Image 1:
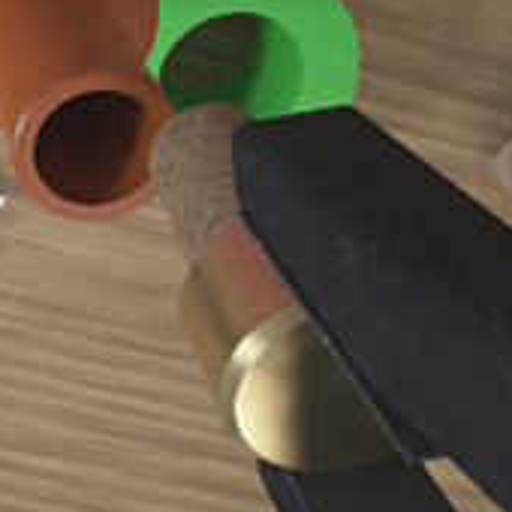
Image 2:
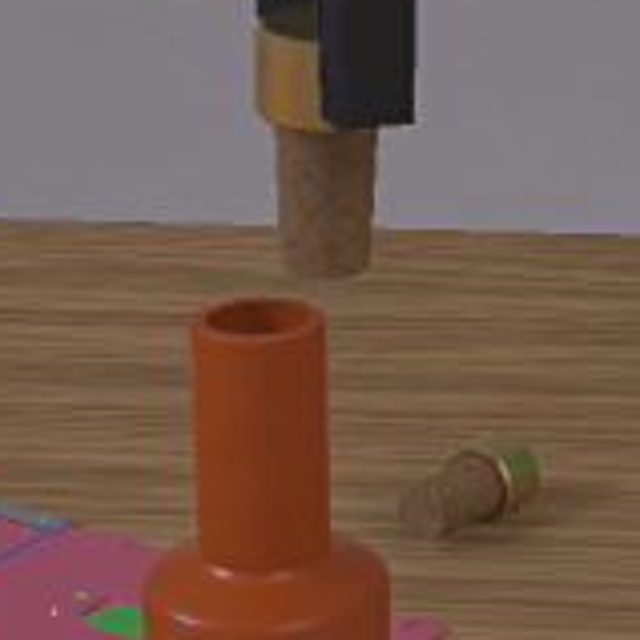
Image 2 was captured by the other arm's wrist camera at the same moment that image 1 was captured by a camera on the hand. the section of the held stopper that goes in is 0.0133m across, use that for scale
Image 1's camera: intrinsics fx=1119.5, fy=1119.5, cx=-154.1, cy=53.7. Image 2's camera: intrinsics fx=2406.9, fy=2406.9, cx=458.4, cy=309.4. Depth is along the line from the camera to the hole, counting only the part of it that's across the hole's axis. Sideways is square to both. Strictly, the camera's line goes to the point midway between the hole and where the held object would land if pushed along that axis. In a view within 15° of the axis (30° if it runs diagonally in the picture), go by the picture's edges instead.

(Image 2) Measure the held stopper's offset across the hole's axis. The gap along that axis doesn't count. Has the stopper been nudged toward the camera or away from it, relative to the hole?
Away from it
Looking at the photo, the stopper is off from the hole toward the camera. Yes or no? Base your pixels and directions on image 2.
No
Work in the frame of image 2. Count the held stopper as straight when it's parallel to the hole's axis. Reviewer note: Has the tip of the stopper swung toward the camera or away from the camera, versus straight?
The tip has swung 4.8° away from the camera.
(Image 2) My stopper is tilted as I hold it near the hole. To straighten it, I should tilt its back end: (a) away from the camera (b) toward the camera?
a
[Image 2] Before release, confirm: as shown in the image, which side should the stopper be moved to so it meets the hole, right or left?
Left
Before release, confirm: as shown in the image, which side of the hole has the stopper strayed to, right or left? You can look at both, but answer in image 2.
Right
